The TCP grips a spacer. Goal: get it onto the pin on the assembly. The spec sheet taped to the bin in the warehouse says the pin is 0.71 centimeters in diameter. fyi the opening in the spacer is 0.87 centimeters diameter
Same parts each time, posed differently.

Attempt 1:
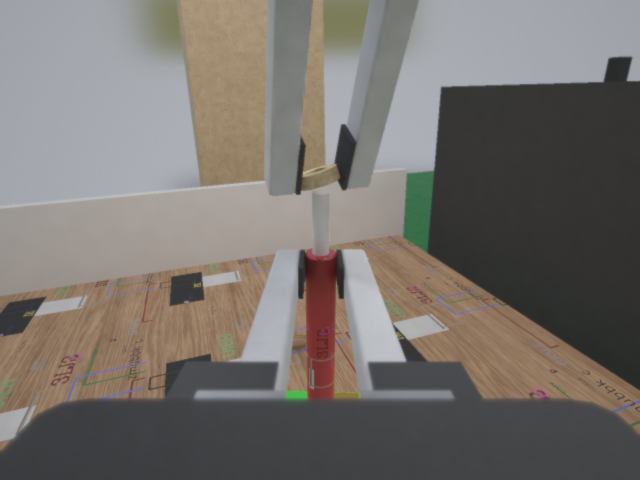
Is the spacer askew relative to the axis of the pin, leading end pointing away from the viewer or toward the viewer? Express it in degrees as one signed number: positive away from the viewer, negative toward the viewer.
-3
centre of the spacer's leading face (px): (319, 183)
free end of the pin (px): (320, 192)
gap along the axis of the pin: 3.0 mm

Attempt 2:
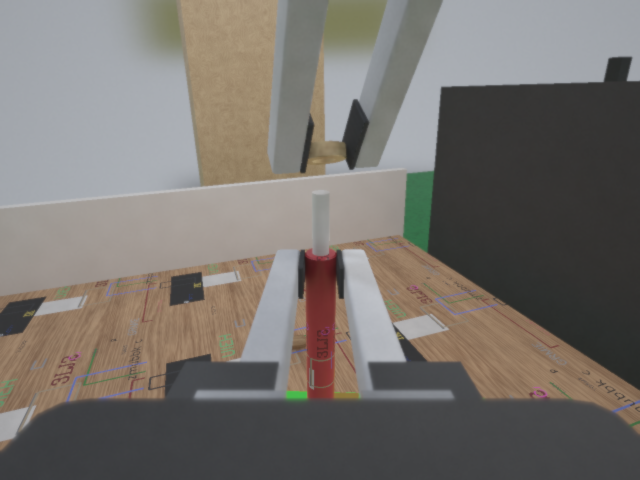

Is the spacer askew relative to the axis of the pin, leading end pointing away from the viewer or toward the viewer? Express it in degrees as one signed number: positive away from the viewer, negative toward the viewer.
-20
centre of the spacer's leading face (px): (323, 160)
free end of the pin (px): (320, 192)
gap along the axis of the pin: 13.1 mm

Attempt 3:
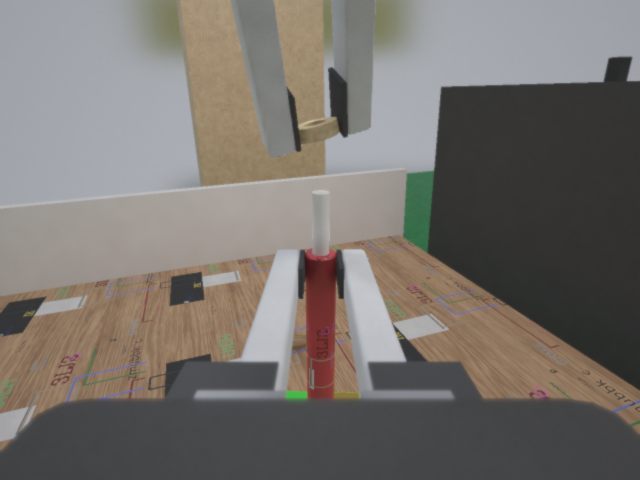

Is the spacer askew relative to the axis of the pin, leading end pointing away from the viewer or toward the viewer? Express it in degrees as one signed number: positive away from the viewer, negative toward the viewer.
+5
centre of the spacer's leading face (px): (317, 137)
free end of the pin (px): (320, 192)
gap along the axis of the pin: 21.1 mm

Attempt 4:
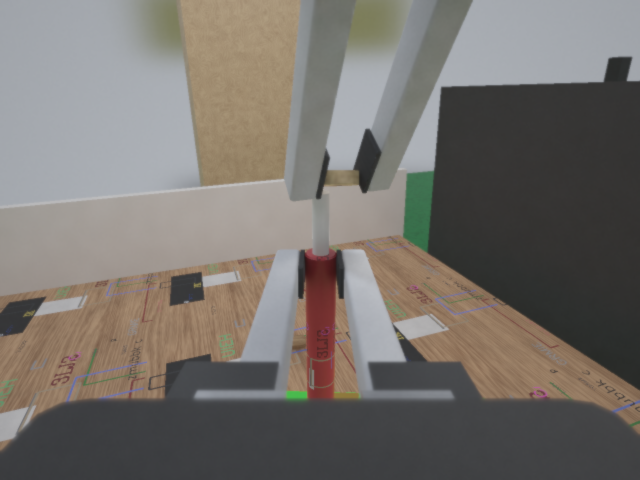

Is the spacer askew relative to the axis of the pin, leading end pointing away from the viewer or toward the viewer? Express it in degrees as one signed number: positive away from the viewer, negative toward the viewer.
-16
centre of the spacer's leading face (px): (337, 185)
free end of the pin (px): (320, 192)
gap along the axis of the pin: 2.7 mm

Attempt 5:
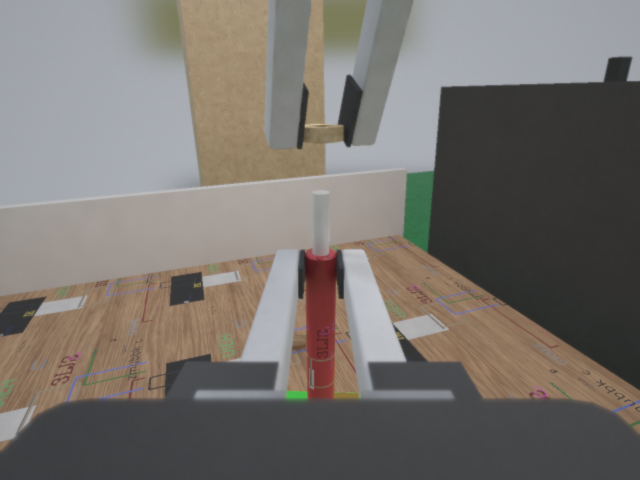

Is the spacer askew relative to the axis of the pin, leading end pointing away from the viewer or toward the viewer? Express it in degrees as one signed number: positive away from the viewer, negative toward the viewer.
0
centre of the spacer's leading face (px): (320, 140)
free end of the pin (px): (320, 192)
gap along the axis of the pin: 20.2 mm
